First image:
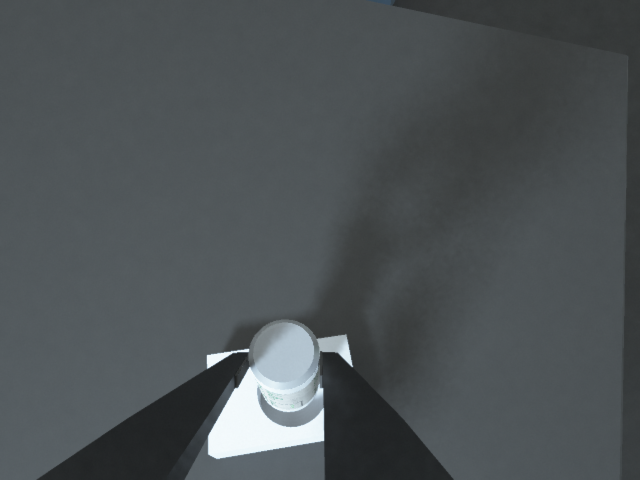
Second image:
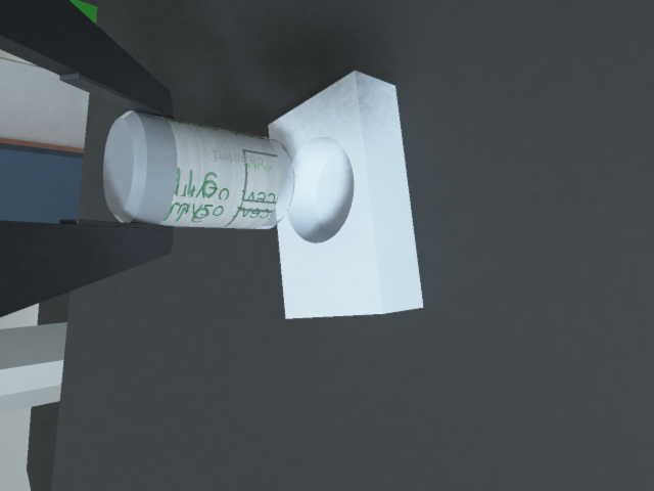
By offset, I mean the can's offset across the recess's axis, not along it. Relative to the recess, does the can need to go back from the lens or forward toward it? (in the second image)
Back from the lens, 1.1 mm.
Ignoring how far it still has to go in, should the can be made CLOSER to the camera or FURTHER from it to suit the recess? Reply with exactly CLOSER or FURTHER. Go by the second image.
FURTHER
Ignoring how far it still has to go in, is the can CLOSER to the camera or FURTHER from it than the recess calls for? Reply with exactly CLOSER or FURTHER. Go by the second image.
CLOSER
